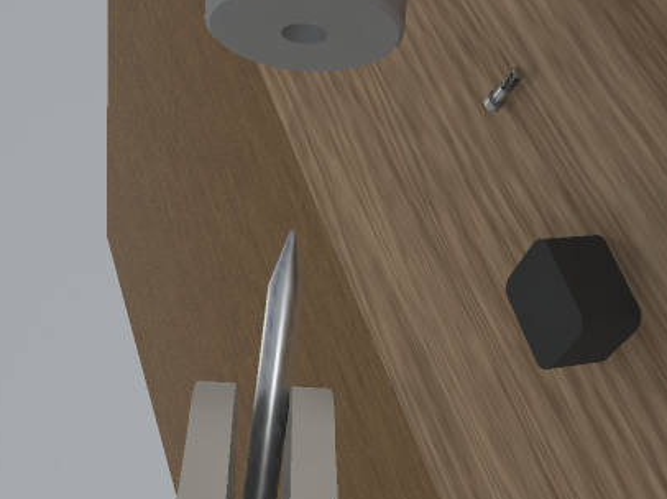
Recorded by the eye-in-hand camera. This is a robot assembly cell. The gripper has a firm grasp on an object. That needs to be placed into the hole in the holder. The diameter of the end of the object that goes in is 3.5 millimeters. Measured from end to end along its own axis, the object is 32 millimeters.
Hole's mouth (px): [304, 34]
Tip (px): [293, 230]
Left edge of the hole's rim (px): [281, 32]
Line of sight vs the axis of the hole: 68°

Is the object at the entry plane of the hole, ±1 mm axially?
No
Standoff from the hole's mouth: 17.1 mm
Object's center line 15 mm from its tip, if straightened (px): [284, 389]
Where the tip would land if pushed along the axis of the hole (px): [303, 38]

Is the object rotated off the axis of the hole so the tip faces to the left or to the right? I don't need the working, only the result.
Right

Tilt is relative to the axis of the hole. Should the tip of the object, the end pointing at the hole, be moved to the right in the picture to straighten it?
No

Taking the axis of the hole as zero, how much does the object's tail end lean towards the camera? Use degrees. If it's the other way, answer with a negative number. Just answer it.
-4

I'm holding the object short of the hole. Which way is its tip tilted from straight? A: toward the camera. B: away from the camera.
A
